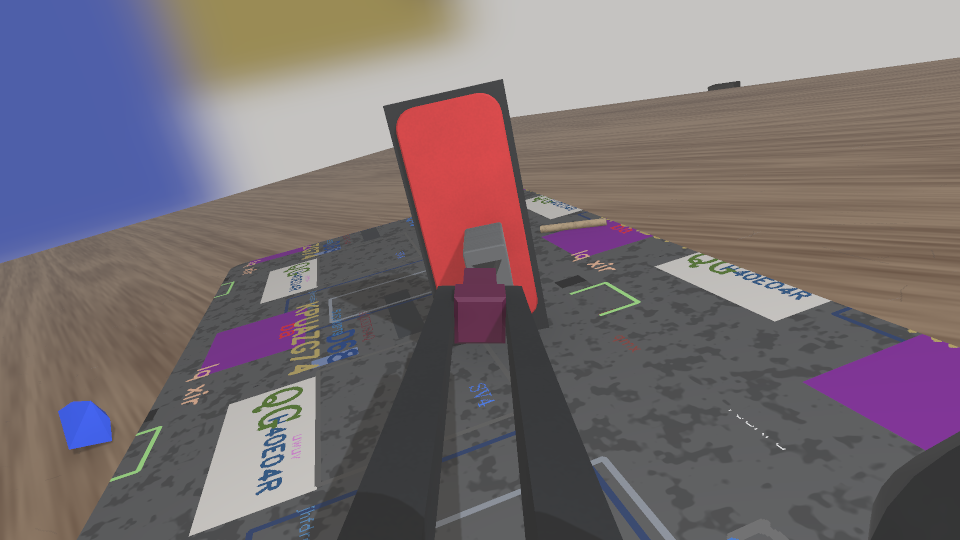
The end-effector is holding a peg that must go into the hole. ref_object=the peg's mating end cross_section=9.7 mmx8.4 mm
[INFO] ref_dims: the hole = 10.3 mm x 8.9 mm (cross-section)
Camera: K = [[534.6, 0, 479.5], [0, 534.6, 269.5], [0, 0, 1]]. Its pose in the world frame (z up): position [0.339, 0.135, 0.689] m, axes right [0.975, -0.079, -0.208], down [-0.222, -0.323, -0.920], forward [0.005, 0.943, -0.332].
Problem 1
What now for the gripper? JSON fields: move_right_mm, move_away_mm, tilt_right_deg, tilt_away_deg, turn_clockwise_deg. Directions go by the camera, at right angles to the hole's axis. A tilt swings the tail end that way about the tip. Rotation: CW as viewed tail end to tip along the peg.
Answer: {"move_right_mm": 2.8, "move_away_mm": 2.1, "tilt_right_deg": 0, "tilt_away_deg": 0, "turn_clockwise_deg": -12}
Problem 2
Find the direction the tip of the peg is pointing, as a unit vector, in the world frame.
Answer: [0.08, 1.00, -0.01]
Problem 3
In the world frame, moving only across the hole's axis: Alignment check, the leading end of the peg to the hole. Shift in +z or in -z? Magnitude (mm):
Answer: 2.5 mm -z
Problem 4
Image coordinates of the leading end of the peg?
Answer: (480, 276)
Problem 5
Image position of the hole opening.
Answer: (488, 270)
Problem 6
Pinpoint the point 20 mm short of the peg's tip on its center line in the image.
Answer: (480, 301)
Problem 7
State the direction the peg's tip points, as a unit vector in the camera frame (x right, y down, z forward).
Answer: [0.00, -0.33, 0.94]
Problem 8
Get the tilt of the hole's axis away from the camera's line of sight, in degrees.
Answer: 19.9
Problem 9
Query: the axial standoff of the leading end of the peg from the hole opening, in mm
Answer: 10.6
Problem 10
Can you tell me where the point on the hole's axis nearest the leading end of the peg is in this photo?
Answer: (489, 282)
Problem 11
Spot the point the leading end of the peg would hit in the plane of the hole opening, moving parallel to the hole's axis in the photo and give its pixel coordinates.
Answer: (479, 265)
